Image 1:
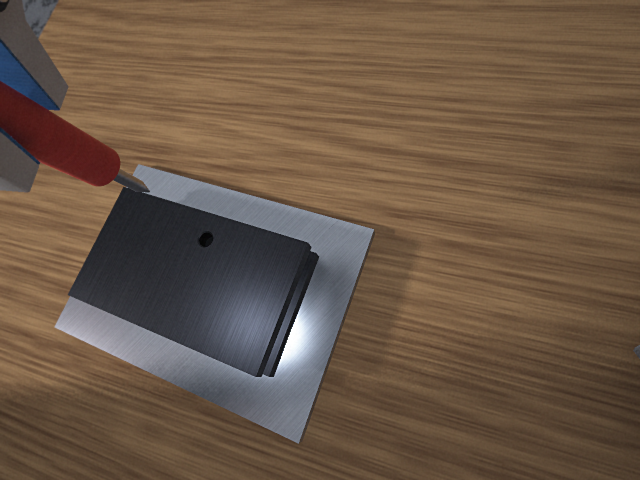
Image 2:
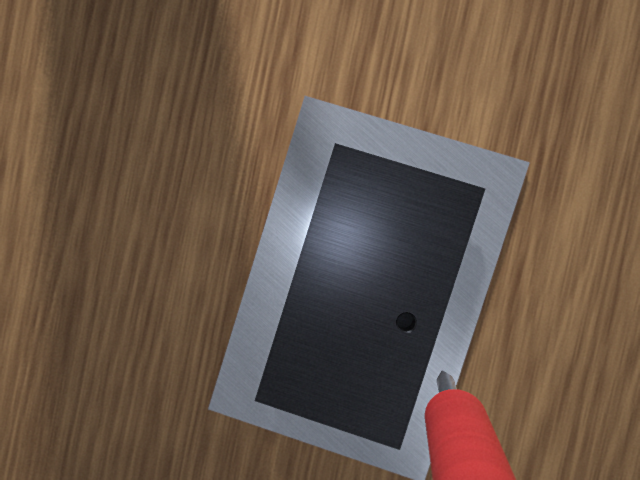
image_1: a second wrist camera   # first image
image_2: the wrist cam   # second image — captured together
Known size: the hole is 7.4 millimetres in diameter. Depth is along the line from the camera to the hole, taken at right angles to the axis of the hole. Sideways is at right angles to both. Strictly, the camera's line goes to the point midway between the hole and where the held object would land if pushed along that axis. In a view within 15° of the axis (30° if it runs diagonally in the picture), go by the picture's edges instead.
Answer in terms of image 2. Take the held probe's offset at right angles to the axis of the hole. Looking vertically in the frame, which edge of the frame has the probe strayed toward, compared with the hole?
The bottom edge
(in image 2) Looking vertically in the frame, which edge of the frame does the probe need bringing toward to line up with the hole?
The top edge
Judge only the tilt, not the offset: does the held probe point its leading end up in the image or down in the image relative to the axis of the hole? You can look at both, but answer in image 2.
up
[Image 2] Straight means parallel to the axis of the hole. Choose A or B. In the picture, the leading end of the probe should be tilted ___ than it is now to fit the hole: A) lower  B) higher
A
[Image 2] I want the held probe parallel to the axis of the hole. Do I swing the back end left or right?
right
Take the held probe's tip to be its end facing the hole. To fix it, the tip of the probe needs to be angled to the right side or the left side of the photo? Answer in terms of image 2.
It needs to be angled to the left side.
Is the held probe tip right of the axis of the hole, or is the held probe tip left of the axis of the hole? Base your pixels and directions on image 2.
right
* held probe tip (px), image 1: [149, 191]
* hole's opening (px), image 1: [205, 239]
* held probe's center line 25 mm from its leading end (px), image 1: [104, 168]
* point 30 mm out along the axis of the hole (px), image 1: [171, 216]
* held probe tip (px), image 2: [442, 371]
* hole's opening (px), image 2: [406, 322]
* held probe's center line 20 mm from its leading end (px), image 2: [451, 404]
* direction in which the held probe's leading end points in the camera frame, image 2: [0.19, -0.08, 0.98]
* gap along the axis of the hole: 50.7 mm
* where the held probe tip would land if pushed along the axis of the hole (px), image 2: [411, 330]
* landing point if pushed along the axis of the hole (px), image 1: [211, 235]
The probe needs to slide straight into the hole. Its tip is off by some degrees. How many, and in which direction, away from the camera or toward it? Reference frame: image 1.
7 degrees, away from the camera.
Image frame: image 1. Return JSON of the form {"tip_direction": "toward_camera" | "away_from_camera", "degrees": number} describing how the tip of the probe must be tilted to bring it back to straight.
{"tip_direction": "toward_camera", "degrees": 7}
